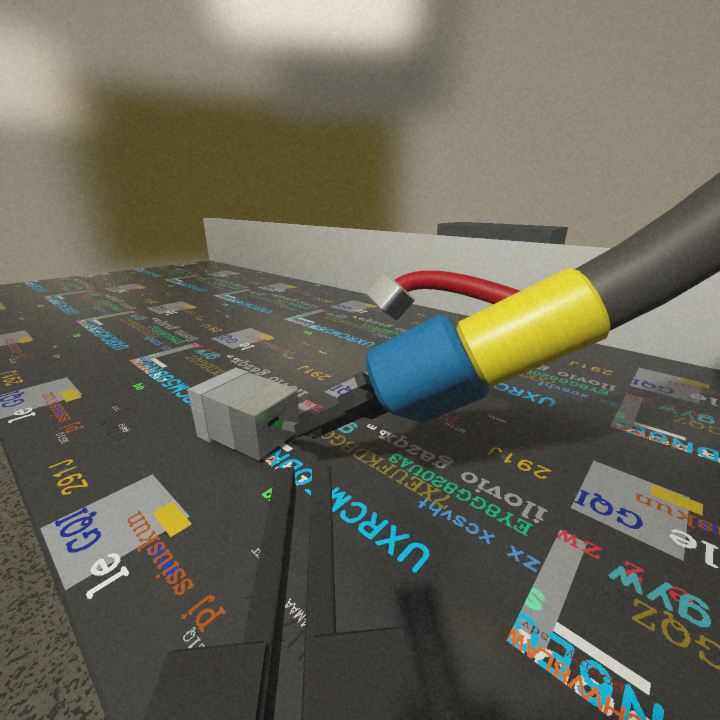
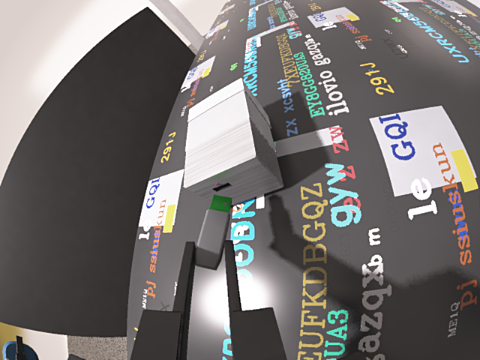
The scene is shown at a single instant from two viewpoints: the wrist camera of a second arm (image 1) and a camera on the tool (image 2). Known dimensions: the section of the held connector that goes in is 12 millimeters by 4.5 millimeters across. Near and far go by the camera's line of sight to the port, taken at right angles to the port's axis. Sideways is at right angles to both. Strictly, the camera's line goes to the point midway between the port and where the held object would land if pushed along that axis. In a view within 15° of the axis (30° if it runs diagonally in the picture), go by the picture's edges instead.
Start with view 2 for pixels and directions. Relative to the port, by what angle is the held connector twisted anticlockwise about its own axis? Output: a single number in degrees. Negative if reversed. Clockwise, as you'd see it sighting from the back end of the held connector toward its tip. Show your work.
Across its tip, its midline runs from [213, 196] to [232, 199]
Matched to the port, that would run from [215, 199] to [230, 196]
So it's rolled about 34° clockwise
Final answer: -34
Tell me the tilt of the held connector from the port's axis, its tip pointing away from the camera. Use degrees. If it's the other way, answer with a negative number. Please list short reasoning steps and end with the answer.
If it were straight, the held connector would be seen about 63° from end-on
It's seen about 56° from end-on
Its back end leans 63 - 56 = 7° nearer to the camera, so its tip points further from the camera
Final answer: 7
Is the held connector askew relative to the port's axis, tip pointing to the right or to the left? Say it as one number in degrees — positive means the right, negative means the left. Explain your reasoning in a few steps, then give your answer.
Tip at [222, 197]
30 mm back along its center line: [212, 241]
If it were straight, that would be at [225, 244]
The difference has a component of 13.3 px to the left
At about 1.76 px/mm, that's 13.3 / 1.76 = 7.6 mm
Its back end leans asin(7.6 / 30) = 15° that way, so its tip points to the right
Final answer: 15
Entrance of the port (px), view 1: [273, 421]
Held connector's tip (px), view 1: [280, 424]
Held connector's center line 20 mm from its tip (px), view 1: [295, 427]
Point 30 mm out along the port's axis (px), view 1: [300, 432]
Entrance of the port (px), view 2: [222, 187]
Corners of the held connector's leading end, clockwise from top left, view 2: [213, 194], [232, 197], [232, 201], [213, 198]
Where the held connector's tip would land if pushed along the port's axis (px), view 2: [222, 187]
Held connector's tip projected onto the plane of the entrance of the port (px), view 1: [273, 421]
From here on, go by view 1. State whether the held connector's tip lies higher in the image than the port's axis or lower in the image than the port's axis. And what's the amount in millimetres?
0.2 mm lower
